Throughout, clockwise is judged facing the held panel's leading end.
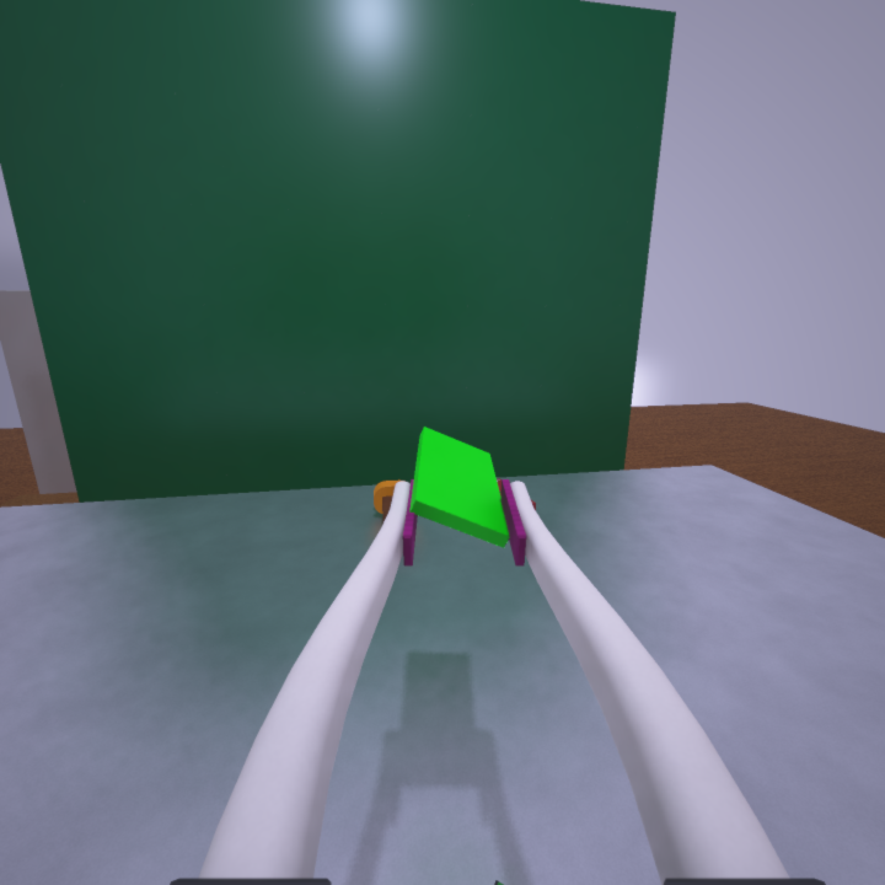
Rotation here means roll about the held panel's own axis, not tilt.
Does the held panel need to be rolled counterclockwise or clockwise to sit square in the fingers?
Clockwise
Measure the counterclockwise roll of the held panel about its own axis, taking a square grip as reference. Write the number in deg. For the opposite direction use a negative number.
24
